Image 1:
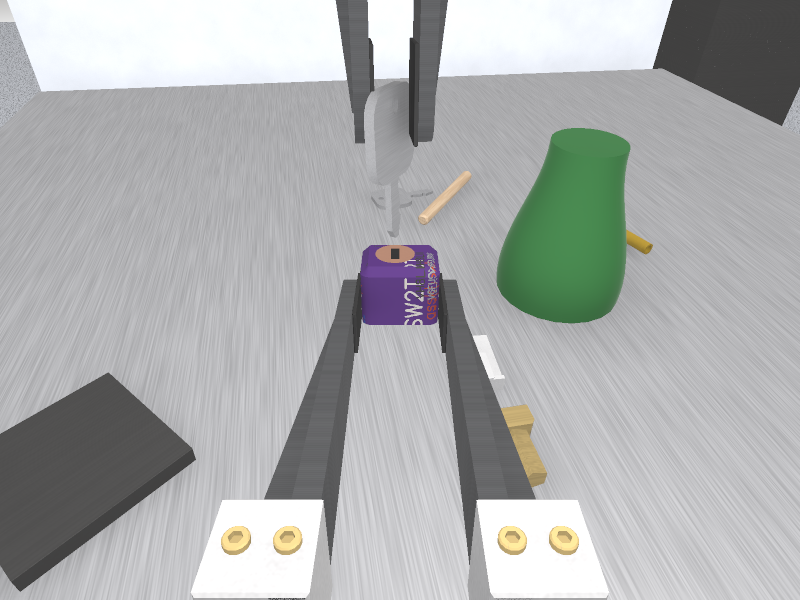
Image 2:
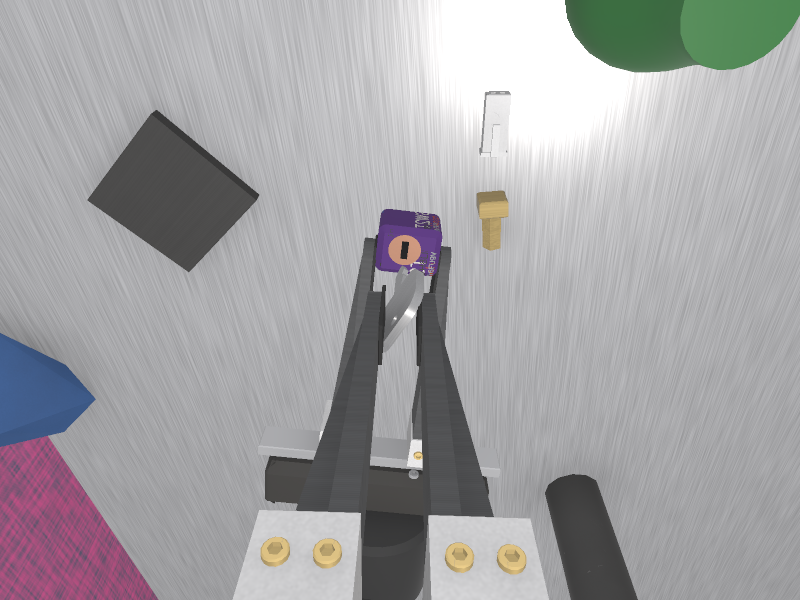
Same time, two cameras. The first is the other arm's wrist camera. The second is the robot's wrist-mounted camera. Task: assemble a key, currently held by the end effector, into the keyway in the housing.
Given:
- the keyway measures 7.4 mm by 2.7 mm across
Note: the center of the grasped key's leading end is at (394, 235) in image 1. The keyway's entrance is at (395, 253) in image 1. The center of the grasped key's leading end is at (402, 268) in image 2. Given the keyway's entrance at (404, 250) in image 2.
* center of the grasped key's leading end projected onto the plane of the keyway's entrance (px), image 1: (394, 259)
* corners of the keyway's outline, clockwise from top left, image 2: (402, 241), (409, 241), (406, 259), (400, 258)
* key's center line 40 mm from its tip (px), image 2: (398, 324)
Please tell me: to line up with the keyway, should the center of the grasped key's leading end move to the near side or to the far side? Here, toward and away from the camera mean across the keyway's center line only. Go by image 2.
near side
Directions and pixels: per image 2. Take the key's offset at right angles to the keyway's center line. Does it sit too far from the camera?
Yes.
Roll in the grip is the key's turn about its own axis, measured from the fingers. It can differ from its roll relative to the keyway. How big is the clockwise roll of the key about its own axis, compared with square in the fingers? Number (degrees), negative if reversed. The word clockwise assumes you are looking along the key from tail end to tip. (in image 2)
30
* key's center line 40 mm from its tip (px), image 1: (390, 99)
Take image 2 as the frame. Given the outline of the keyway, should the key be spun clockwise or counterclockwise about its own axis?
counterclockwise
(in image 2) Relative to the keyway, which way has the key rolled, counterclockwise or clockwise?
clockwise
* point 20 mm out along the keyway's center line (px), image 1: (394, 194)
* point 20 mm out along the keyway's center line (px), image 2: (404, 273)
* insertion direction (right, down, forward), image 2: [0.02, -0.49, 0.87]
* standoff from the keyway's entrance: 8.2 mm
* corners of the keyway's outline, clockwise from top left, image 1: (391, 248), (399, 248), (399, 259), (390, 259)
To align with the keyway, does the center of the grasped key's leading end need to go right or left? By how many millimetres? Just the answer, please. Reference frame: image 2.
right, 0.5 mm
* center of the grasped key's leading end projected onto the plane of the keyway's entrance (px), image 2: (403, 259)
